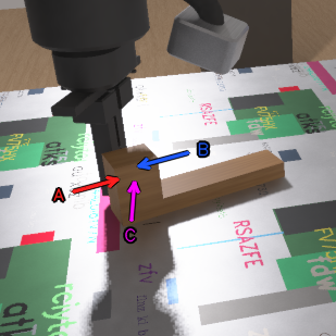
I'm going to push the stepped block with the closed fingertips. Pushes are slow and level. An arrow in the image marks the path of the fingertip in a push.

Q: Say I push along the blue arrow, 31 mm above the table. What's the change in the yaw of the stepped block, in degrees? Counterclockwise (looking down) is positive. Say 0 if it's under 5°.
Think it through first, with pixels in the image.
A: The push goes from (187, 152) to (139, 165).
In the image, it goes mostly left.
The center of mass is at (176, 181). Projected to the push's height, it's at (173, 158).
The push's line passes through the center of mass.
Pushing left, through the center of mass, slides it with almost no turn.
Answer: 0
